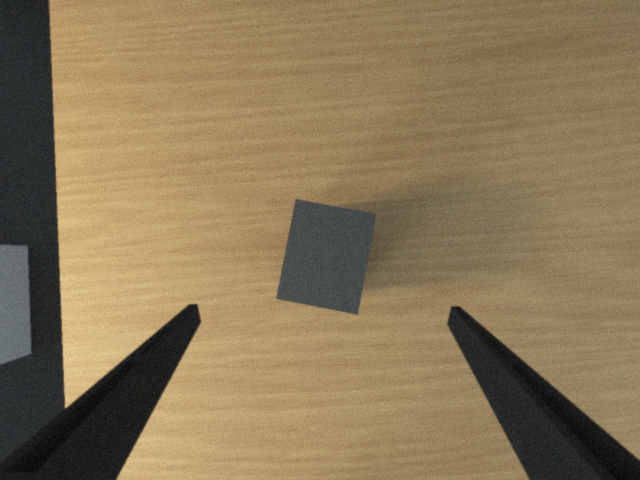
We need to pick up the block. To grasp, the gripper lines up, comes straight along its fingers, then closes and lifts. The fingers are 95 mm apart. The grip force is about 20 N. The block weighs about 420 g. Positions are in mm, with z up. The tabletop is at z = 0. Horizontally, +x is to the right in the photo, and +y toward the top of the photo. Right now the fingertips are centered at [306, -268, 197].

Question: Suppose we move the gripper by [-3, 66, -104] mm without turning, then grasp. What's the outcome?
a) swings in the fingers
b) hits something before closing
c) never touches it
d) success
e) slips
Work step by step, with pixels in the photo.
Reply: Open fingertips: [258, 197] and [381, 197]
Their height above the table: 93 mm
Way in: clear.
The fingers overlap it by 4 mm from their tips.
They meet a corner or a slope.
That's too steep for friction to hold.
Answer: e

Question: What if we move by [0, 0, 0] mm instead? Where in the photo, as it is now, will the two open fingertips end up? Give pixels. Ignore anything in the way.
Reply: [199, 313] and [448, 315]

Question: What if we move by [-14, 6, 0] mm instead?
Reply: [164, 296] and [412, 297]
